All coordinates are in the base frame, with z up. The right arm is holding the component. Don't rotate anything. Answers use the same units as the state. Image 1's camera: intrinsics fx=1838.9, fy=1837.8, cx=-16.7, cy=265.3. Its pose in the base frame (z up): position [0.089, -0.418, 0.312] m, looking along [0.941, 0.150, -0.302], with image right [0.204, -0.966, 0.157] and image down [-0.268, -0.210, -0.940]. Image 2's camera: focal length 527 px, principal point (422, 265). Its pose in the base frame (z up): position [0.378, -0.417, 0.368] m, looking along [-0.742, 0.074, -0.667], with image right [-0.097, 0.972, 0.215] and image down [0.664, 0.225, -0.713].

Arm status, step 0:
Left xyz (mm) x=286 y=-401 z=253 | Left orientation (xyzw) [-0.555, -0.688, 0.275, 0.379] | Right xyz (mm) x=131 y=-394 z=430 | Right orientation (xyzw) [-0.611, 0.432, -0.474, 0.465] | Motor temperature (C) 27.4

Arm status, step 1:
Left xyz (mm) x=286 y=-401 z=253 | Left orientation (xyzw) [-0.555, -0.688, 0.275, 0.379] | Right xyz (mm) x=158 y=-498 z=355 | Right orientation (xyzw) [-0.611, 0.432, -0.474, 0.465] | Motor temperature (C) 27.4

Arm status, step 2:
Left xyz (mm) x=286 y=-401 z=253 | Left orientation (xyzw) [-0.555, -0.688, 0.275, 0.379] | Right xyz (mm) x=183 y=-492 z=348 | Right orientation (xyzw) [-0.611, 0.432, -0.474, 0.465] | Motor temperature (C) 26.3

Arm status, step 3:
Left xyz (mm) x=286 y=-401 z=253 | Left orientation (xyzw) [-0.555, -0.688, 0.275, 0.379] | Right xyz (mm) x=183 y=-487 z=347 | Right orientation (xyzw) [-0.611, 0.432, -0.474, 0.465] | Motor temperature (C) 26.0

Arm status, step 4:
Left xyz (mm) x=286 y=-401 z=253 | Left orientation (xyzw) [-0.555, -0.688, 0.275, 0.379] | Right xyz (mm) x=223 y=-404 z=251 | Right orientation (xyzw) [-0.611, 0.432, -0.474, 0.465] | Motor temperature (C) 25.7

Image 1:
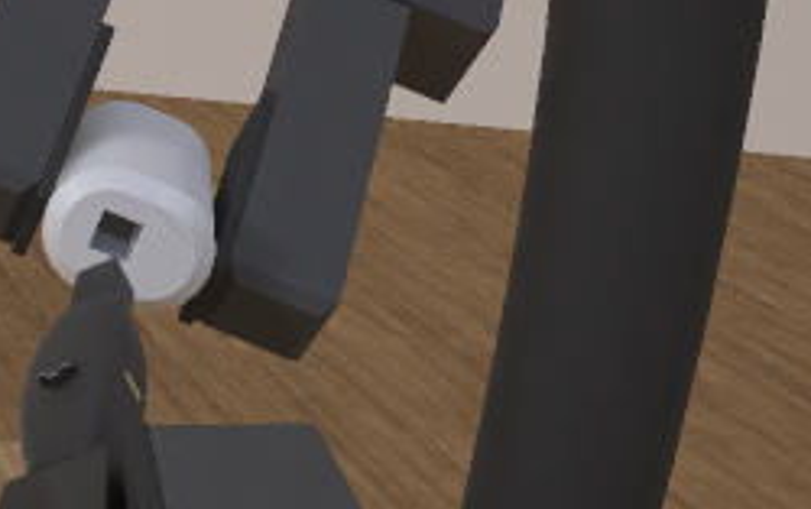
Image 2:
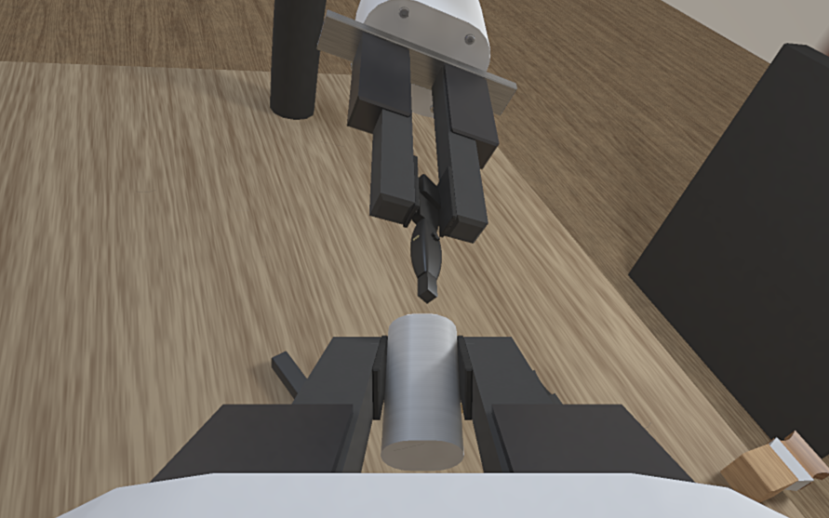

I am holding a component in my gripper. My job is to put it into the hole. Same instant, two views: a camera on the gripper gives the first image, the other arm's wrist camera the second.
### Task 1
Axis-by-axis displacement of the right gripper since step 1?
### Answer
x=65 y=94 z=-104

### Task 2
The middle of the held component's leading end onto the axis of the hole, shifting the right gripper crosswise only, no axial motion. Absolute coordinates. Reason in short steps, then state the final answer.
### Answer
Now at x=223 y=-404 z=251
Move by x=0 y=0 z=1
x: 223 + 0 = 223
y: -404 + 0 = -404
z: 251 + 1 = 252
Final answer: x=223 y=-404 z=252

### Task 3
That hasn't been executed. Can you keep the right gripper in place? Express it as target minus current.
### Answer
x=0 y=0 z=0
